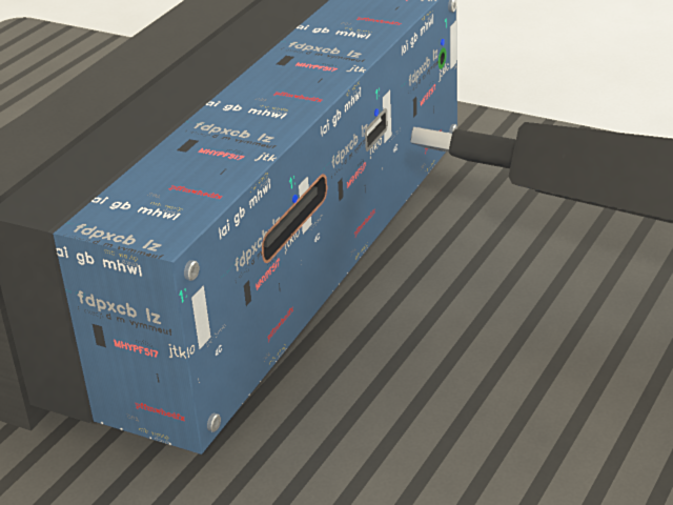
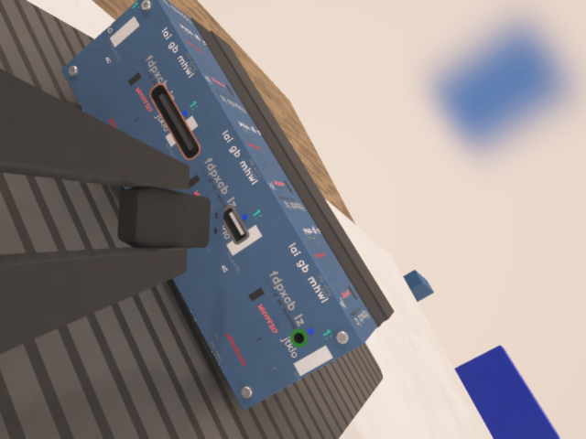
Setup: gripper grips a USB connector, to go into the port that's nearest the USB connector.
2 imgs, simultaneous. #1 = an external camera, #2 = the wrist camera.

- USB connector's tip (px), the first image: (419, 137)
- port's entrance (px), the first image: (376, 129)
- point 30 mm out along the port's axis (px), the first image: (479, 147)
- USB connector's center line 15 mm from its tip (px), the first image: (470, 146)
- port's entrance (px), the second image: (233, 224)
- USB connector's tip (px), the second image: (217, 223)
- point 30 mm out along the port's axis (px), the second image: (193, 224)
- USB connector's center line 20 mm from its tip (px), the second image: (188, 221)
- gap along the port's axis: 12.9 mm
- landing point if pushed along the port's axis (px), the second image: (233, 224)
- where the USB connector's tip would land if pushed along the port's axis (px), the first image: (376, 129)
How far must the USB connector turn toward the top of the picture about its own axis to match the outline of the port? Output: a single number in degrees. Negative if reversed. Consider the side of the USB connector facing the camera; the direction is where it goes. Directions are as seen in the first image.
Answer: -34
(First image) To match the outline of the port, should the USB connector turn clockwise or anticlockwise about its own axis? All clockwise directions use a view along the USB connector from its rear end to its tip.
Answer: anticlockwise
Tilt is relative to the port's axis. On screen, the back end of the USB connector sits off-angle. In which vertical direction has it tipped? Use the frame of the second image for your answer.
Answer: Up
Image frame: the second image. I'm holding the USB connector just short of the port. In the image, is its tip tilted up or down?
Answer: Down
